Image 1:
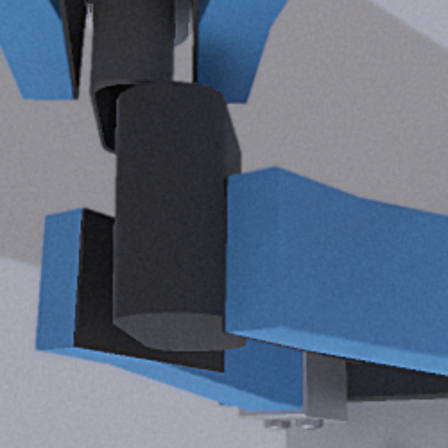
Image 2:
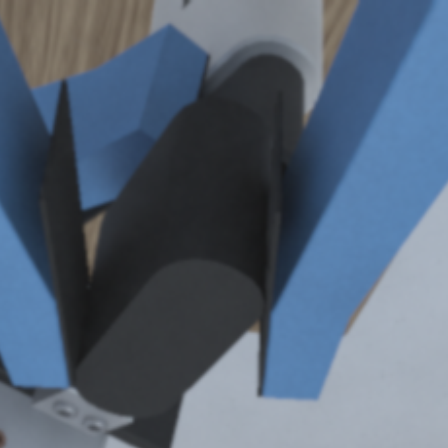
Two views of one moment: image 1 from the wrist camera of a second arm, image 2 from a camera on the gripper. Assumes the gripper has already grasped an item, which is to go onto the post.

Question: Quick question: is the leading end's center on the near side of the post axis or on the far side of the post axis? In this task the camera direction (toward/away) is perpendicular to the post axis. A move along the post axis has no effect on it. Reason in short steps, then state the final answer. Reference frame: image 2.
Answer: Image 2: leading end at [182, 188], post at [218, 212]
Image 1: leading end at [183, 128], post at [133, 122]
Let g be the gap along the axis, d the offset away from image 2's camera, and s the offset to the right in image 2
s ≈ -5.4 mm
In image 2 it looks -2.9 mm out along the axis: 0.69 g + 0.72 d + 0.02 s = -2.9
In image 1 it looks 0.5 mm out along the axis: 0.93 g - 0.28 d + 0.23 s = 0.5
Solving: g = 0.5 mm, d = -4.4 mm
So: near side
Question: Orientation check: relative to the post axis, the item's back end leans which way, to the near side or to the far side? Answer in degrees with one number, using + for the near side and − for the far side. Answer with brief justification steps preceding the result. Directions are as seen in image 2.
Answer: If it were straight, the item would be seen about 43° from end-on
It's seen about 42° from end-on
Its back end leans 43 - 42 = 1° to the near side, so its leading end points to the far side
So: 1
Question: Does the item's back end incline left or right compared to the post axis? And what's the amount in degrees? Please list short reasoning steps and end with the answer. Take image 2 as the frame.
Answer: Leading end at [182, 188]
20 mm back along its center line: [169, 294]
If it were straight, that would be at [172, 296]
The difference has a component of 2.8 px left
At about 7.67 px/mm, that's 2.8 / 7.67 = 0.4 mm
Its back end leans asin(0.4 / 20) = 1° that way, so its leading end points right
So: left, 1 deg
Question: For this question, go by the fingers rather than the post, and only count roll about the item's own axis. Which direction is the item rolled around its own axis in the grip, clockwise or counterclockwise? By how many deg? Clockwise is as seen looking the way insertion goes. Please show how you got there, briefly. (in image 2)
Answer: Across its leading end, its midline runs from [138, 165] to [225, 210]
Square in the fingers, that would run from [132, 184] to [232, 192]
So it's rolled about 30° clockwise
So: clockwise, 30 deg
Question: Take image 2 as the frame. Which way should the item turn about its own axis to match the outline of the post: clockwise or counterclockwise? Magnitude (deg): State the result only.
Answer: clockwise, 9 deg
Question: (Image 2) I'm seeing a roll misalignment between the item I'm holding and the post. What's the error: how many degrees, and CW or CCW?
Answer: 9° CCW
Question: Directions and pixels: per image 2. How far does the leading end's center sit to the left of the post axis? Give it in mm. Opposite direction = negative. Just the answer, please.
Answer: 5.4
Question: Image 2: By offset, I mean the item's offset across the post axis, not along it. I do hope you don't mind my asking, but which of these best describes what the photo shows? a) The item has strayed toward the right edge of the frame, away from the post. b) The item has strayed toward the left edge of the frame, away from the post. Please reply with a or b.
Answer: b
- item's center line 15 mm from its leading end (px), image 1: [184, 231]
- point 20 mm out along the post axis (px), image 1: [128, 262]
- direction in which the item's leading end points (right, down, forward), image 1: [-0.01, -0.95, 0.30]
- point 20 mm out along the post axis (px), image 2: [211, 318]
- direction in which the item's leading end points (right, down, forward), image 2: [0.05, -0.84, 0.55]
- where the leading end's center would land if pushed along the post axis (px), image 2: [182, 185]
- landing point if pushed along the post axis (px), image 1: [183, 124]
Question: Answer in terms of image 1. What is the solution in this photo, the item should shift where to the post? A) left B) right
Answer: A
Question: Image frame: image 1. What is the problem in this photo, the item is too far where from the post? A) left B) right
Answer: B
